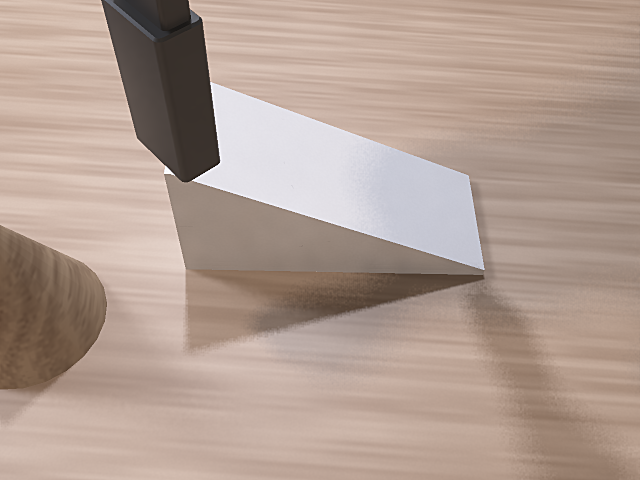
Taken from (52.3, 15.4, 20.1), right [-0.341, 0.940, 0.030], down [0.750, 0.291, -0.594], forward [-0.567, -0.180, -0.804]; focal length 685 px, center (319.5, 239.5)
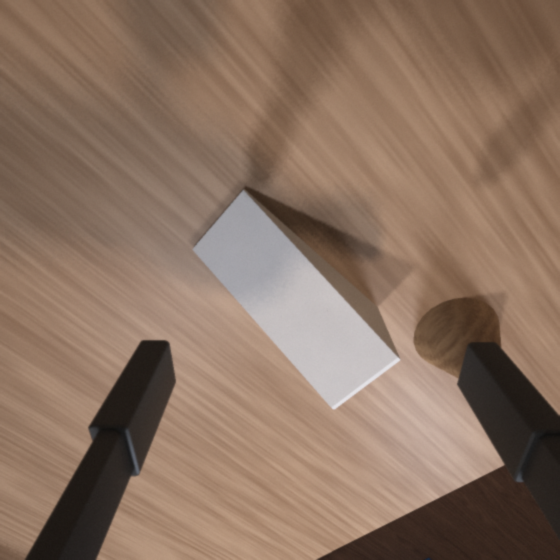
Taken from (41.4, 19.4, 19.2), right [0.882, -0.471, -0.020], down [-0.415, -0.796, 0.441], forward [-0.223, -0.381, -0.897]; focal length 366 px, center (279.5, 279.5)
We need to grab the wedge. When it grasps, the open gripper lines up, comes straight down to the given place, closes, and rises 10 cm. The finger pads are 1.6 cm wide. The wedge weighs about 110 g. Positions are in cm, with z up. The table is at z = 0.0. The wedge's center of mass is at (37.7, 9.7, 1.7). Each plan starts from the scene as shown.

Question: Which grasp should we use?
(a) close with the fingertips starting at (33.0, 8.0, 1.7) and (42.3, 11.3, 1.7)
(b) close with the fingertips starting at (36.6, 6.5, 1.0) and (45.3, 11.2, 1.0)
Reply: (a)

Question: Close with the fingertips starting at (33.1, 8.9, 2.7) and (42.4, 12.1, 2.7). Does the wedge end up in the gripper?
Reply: Yes
